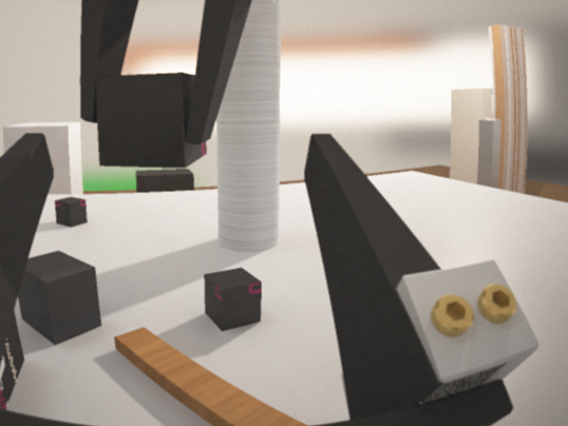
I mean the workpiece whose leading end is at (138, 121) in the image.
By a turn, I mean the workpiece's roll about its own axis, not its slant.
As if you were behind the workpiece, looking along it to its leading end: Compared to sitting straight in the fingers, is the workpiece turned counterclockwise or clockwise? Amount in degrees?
clockwise, 11 deg
